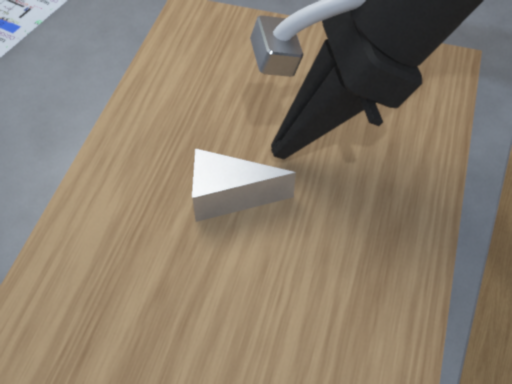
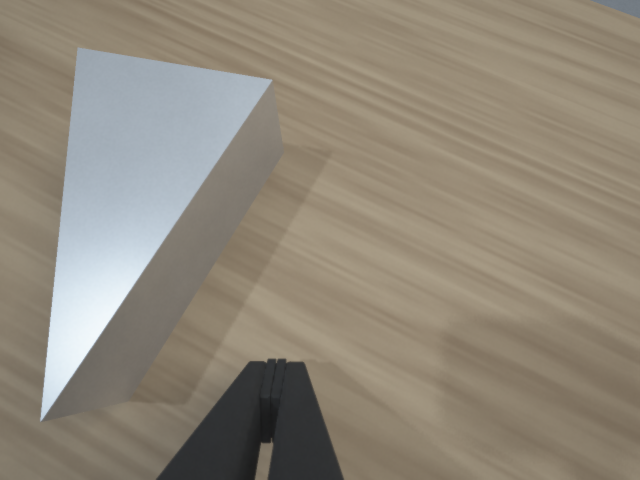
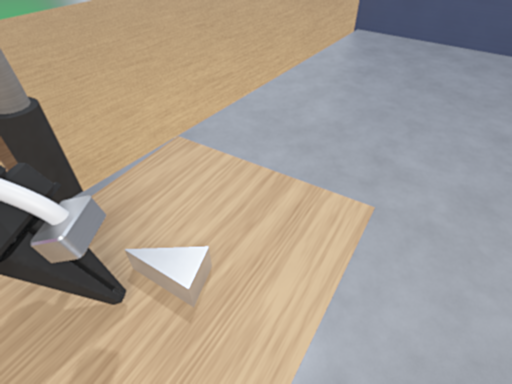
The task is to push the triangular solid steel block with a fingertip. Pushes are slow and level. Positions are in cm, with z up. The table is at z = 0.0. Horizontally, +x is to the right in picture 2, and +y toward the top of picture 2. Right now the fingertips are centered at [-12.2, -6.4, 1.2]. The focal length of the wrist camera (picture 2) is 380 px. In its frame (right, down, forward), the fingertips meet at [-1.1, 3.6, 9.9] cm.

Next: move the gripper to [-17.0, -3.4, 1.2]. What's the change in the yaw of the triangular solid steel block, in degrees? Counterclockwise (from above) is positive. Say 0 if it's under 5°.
-34

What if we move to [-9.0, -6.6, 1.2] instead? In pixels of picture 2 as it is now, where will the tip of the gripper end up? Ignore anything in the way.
[401, 389]

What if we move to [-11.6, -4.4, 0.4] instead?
[301, 309]
